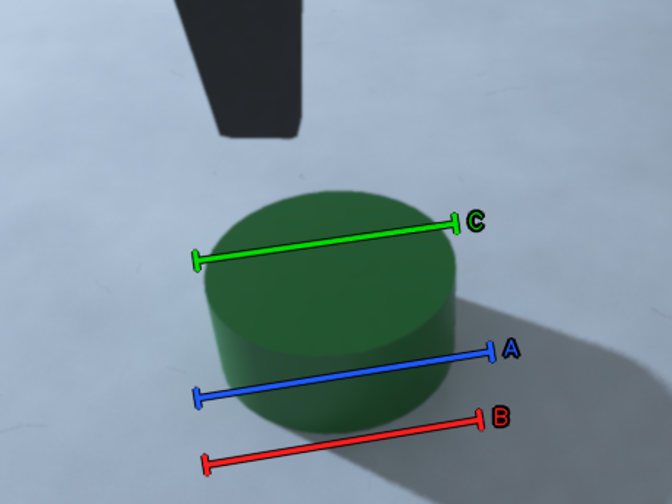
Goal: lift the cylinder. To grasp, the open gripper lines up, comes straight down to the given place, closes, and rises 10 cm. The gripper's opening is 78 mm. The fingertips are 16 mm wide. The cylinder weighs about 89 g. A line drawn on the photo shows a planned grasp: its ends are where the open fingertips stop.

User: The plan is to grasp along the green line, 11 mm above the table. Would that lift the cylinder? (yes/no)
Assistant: no
